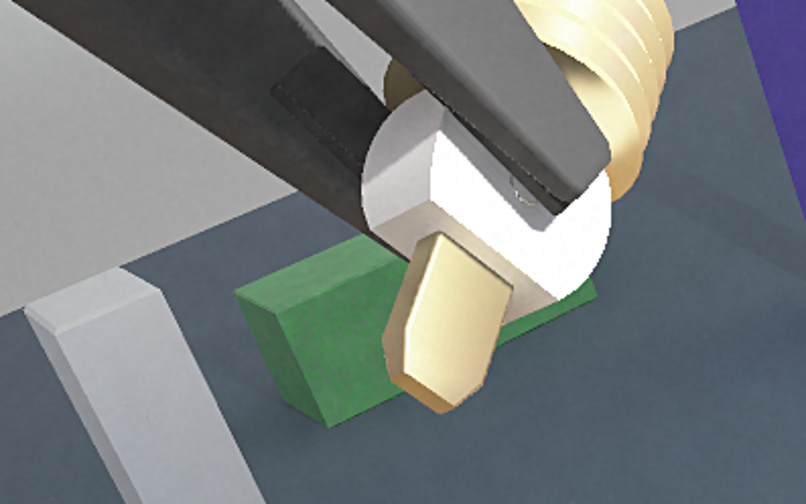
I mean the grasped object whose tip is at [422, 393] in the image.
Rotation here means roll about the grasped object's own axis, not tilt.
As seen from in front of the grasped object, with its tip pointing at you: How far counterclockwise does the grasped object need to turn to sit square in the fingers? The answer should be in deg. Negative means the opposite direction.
9.9
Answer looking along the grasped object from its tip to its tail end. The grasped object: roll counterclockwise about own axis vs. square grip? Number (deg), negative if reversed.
-9.9
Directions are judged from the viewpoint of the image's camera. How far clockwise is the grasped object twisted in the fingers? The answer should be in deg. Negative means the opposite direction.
9.9
